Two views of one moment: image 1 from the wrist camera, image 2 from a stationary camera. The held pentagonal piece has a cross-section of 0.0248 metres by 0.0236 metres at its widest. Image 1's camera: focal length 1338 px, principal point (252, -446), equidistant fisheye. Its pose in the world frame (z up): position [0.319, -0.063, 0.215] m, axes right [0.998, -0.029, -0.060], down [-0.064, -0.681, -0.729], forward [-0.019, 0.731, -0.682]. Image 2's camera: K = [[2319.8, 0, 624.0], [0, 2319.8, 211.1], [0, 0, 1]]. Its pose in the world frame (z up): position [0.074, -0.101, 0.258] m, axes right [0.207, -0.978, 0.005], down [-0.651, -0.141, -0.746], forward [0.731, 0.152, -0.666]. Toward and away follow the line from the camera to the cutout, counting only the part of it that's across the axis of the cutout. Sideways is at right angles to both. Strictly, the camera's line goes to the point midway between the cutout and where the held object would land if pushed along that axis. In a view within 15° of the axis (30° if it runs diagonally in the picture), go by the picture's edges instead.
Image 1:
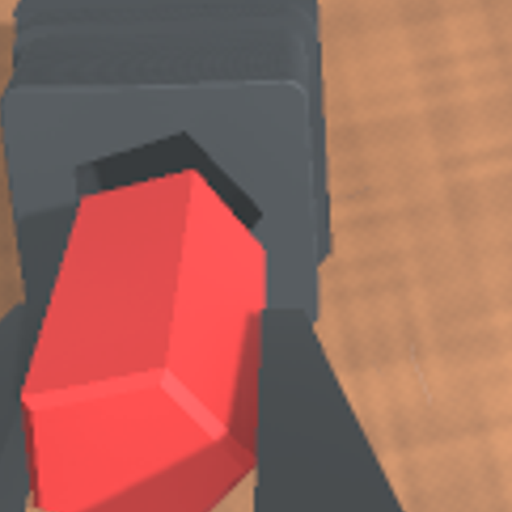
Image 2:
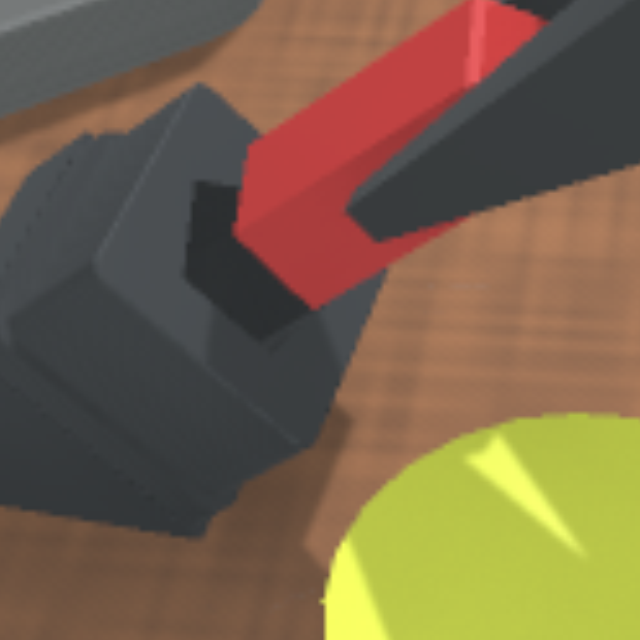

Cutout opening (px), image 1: (161, 217)
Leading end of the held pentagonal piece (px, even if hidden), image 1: (166, 245)
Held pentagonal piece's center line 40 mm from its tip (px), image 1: (136, 421)
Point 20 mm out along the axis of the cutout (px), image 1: (148, 290)
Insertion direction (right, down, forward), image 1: [0.02, 0.00, 1.00]
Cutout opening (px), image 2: (254, 260)
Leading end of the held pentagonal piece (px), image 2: (295, 227)
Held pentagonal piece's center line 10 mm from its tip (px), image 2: (342, 198)
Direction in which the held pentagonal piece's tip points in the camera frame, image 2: [-0.72, 0.41, 0.57]
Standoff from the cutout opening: 8.9 mm
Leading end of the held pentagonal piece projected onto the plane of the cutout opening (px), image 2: (255, 253)
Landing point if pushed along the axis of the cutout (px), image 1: (171, 215)
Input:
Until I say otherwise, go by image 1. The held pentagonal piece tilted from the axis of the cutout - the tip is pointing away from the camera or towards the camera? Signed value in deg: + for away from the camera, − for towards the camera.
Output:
0.0
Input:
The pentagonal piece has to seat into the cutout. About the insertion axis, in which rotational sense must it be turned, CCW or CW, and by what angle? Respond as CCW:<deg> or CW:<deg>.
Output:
CCW:3.2
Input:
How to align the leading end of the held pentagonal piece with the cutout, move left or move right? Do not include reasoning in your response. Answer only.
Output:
Left
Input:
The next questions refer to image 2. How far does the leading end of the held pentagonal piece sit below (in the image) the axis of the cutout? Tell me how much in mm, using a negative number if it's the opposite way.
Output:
-0.8
